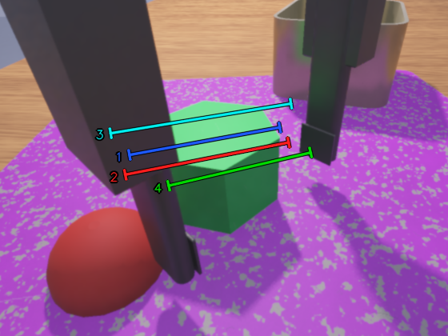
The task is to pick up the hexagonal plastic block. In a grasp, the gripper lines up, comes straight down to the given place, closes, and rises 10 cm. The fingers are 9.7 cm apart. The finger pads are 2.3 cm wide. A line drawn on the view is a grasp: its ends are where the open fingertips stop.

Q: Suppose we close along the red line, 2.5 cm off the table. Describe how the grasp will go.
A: It's held firmly, and lifts cleanly.
